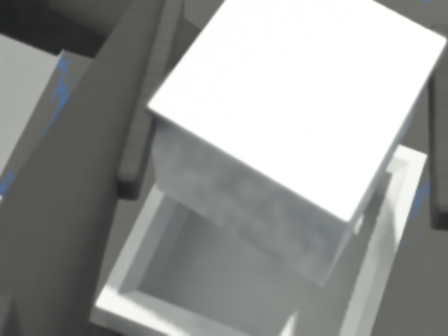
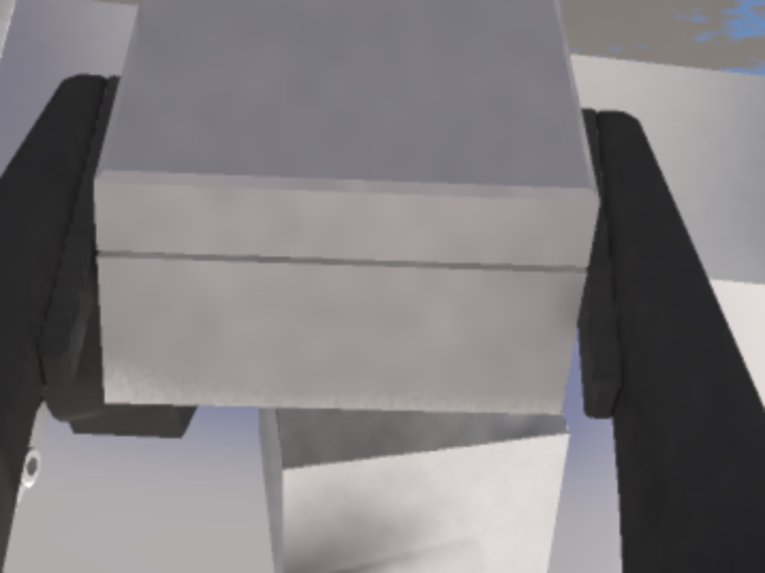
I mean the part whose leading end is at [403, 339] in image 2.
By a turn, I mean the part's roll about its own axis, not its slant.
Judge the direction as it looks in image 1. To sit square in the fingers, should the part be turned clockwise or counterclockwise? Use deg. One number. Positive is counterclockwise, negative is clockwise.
24
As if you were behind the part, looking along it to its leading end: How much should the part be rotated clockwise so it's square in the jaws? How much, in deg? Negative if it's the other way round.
-24
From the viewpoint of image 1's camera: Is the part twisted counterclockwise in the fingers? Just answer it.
no
